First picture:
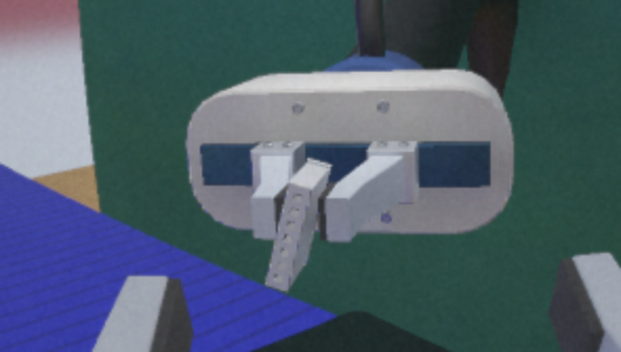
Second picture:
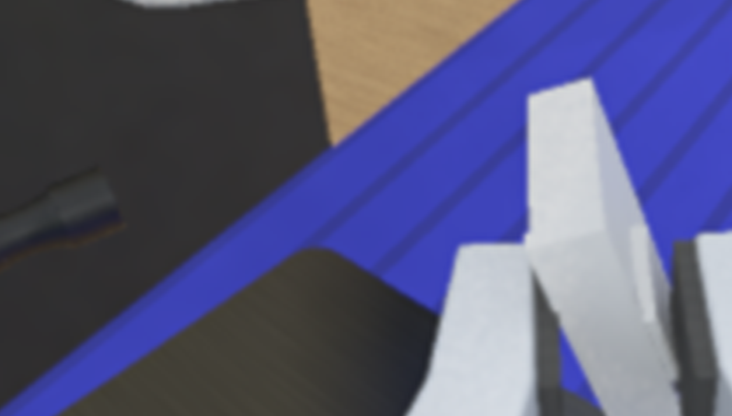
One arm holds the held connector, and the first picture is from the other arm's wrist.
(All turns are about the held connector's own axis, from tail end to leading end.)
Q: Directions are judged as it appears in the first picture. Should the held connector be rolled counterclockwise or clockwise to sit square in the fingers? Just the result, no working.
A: counterclockwise

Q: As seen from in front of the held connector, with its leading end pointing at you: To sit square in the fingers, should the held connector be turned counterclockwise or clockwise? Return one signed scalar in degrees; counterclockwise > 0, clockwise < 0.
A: 17
